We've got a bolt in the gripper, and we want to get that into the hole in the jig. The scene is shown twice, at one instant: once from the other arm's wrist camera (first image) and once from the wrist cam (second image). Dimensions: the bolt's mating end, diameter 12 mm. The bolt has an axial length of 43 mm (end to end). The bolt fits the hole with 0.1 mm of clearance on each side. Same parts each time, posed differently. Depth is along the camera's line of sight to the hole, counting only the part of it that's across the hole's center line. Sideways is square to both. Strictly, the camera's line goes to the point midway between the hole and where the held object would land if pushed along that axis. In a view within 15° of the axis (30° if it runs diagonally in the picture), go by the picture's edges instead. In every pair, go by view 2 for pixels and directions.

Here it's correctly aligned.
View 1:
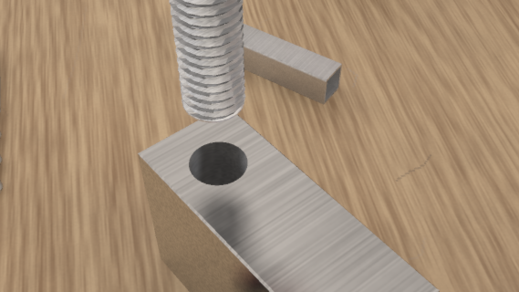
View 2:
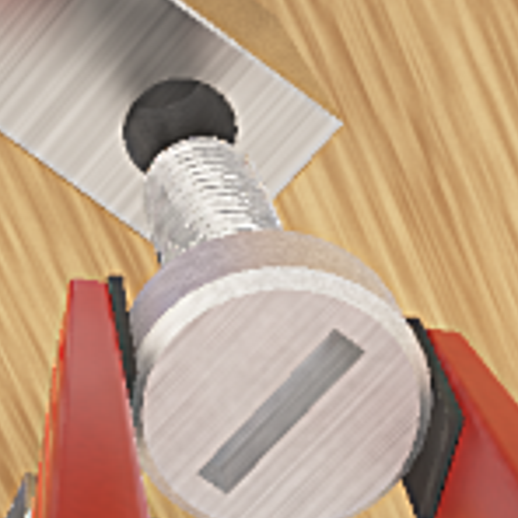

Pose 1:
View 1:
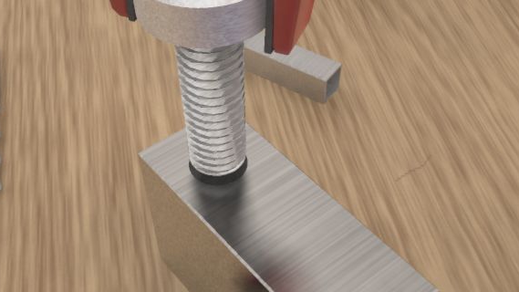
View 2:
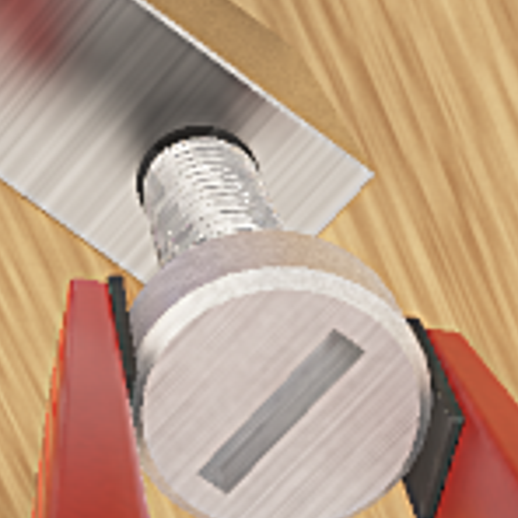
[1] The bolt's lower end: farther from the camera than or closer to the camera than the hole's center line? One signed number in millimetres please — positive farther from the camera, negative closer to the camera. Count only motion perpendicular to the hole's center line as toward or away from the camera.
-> -0.1
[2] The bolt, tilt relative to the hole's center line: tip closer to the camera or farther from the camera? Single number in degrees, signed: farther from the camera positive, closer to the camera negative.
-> 0
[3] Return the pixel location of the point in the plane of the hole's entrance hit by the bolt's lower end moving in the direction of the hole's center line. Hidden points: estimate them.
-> (198, 181)

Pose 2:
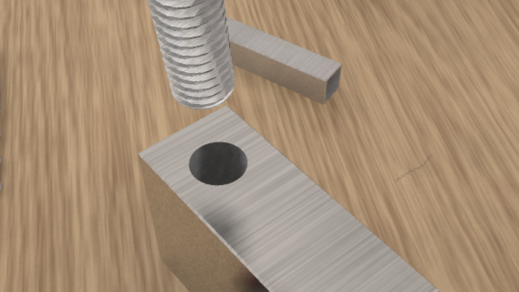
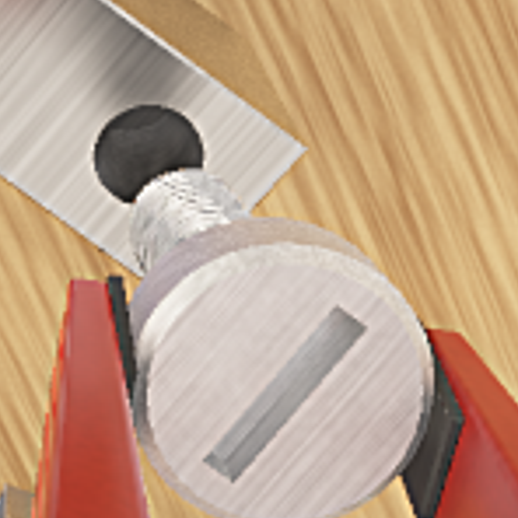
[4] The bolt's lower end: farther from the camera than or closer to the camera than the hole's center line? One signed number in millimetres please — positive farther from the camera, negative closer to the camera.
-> -0.4
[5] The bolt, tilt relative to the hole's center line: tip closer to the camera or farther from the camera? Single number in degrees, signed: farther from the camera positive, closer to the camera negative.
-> 6
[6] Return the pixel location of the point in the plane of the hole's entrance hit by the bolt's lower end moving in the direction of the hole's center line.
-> (162, 149)

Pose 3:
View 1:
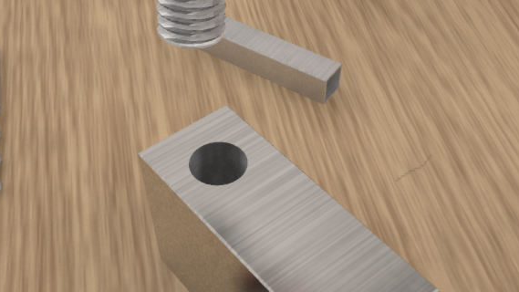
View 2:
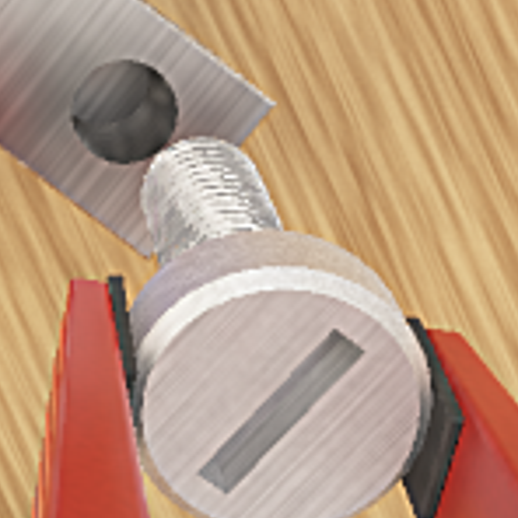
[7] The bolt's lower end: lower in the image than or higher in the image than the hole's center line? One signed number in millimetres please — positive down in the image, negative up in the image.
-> 2.5
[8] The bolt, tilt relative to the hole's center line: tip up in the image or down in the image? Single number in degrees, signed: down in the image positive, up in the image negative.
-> -10
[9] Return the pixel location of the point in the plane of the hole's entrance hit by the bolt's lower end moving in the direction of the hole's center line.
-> (159, 134)
